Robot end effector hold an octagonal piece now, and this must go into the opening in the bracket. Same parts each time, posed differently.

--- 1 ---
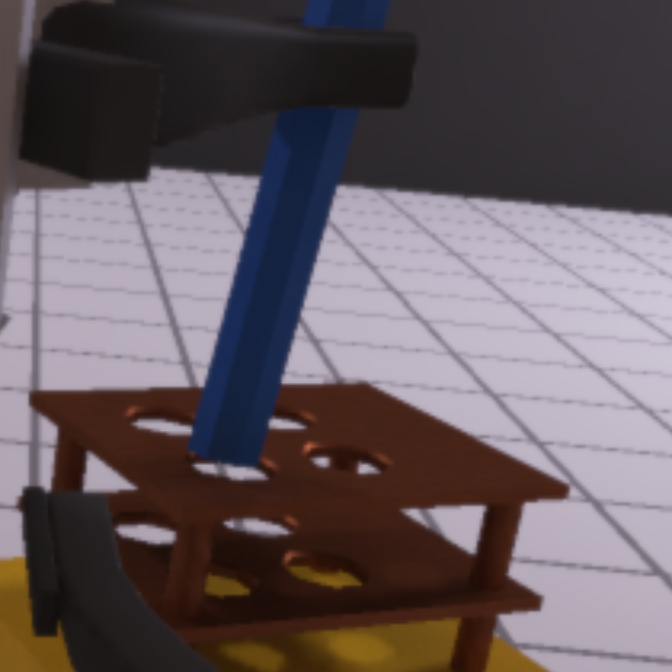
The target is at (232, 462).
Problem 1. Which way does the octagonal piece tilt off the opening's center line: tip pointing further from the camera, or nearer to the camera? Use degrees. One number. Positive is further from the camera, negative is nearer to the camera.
-6

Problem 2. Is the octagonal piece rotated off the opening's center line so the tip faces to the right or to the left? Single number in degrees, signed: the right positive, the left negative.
-6

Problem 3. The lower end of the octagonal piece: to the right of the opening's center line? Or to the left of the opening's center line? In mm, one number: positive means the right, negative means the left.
-1.4
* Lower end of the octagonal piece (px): (222, 456)
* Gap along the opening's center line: 1.0 mm

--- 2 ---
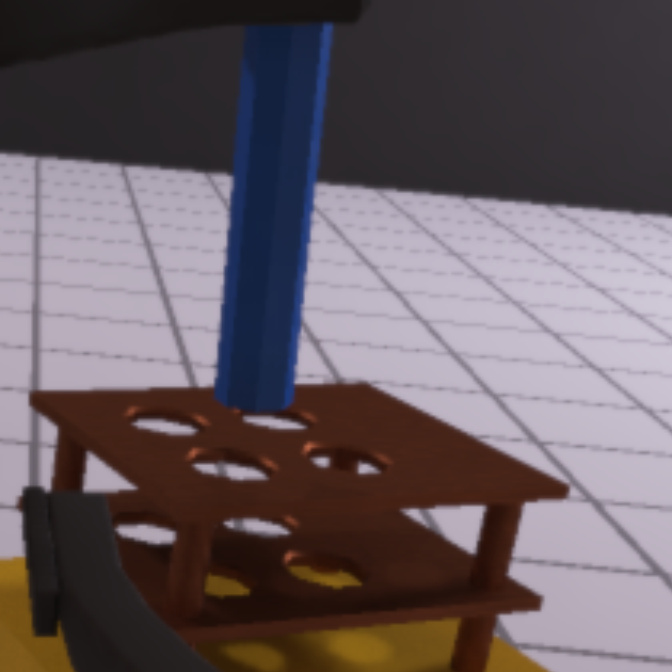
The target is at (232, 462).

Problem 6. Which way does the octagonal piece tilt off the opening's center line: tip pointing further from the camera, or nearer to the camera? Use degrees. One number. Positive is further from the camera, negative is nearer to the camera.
2

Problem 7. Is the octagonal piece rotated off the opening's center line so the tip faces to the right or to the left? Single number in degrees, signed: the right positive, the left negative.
4

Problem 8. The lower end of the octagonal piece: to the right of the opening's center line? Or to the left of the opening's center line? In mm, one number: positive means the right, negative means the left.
1.4
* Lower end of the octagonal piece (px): (253, 399)
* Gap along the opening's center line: 9.3 mm

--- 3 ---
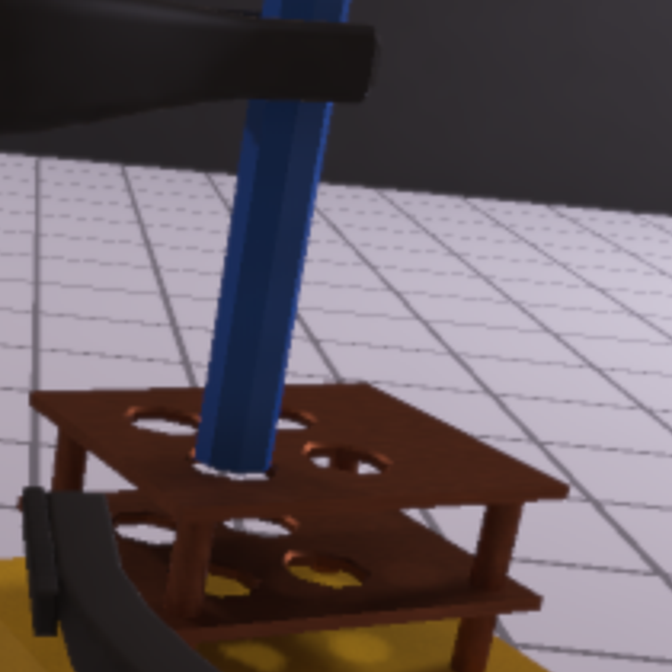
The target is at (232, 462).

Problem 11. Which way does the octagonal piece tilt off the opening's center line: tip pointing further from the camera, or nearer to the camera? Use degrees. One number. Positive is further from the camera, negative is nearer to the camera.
0

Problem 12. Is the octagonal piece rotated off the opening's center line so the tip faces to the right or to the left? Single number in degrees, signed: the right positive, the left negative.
0

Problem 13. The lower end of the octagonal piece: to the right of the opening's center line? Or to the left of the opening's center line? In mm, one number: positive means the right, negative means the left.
0.0
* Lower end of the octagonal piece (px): (232, 461)
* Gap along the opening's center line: 0.2 mm

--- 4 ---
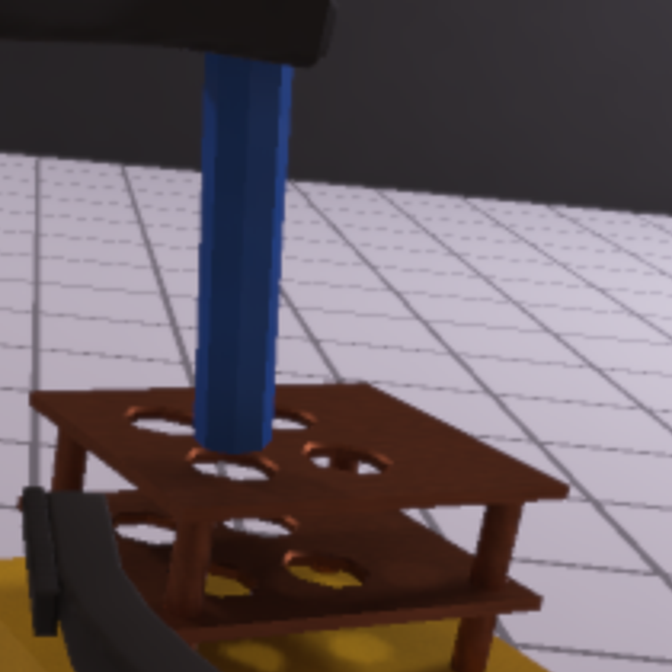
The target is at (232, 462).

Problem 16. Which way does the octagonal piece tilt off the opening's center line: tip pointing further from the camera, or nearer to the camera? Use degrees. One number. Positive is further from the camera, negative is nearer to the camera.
8

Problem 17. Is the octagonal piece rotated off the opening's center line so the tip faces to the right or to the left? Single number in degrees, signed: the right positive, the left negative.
6

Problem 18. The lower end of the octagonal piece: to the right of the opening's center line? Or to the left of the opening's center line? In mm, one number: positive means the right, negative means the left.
-0.5
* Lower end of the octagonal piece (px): (232, 438)
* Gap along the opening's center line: 3.6 mm

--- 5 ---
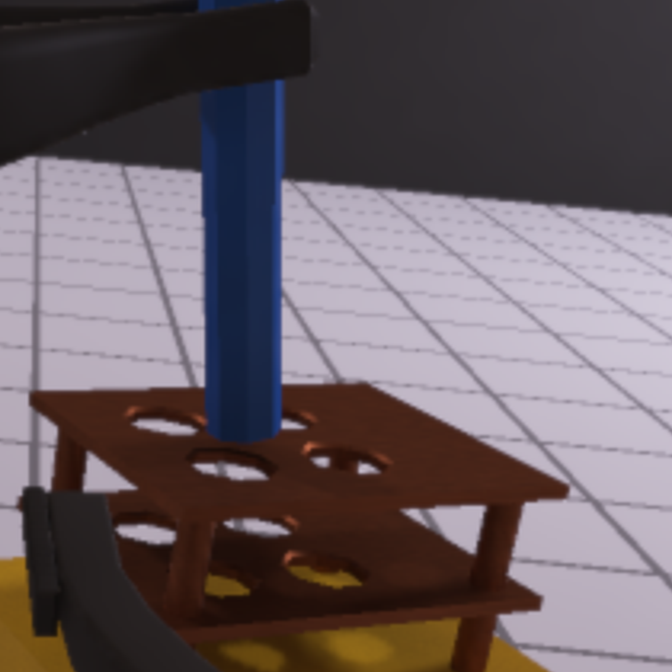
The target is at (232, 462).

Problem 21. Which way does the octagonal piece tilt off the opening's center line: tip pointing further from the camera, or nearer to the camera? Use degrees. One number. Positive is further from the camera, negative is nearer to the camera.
5

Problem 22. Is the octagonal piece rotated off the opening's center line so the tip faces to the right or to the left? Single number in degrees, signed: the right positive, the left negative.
9

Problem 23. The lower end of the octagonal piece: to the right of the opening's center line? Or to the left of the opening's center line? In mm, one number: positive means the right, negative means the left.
0.8
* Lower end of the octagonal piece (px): (243, 429)
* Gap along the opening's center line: 2.5 mm
